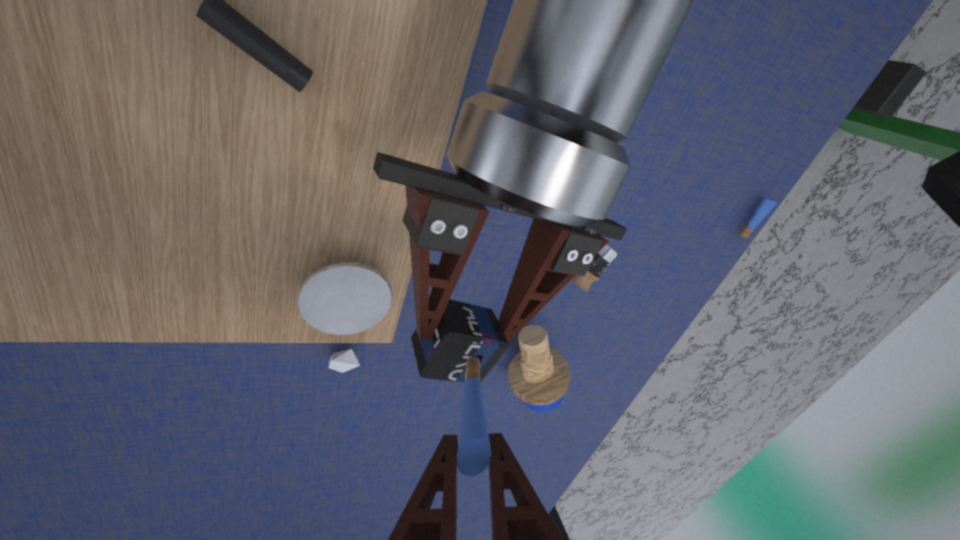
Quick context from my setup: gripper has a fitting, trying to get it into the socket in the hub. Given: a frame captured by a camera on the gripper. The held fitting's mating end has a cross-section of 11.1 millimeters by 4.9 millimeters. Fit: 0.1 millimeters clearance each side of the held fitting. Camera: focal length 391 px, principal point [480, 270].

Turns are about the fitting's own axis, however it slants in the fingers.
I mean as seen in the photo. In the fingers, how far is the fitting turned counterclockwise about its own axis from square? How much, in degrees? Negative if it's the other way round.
-9
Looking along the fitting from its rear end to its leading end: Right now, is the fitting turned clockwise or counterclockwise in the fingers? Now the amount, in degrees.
9° clockwise
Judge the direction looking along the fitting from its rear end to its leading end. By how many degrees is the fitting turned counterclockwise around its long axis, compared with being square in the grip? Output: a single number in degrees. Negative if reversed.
-9
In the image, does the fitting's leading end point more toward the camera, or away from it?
Away
